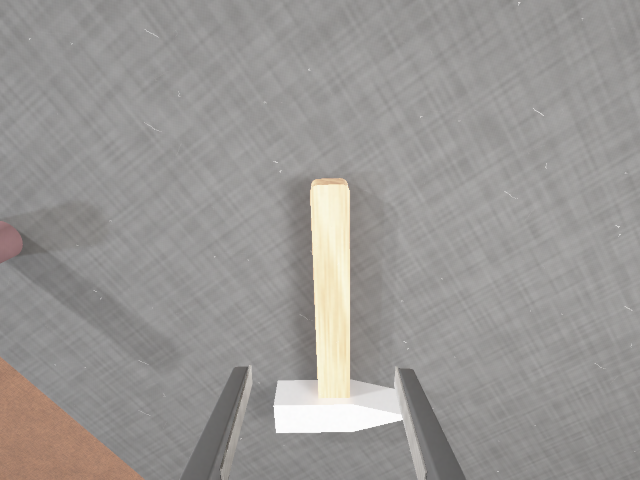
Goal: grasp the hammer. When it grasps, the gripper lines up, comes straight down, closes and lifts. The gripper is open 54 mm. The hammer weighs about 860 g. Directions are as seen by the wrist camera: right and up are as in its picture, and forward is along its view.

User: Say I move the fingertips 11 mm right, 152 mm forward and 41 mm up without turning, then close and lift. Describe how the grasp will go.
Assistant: It swings in the fingers, since they grip too far from its center of mass.

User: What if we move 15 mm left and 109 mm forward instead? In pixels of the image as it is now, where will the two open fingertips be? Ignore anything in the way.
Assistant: (258, 315) and (338, 316)

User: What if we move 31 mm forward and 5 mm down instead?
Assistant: (264, 360) and (381, 361)

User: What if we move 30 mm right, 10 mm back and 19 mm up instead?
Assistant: (331, 330) and (486, 331)
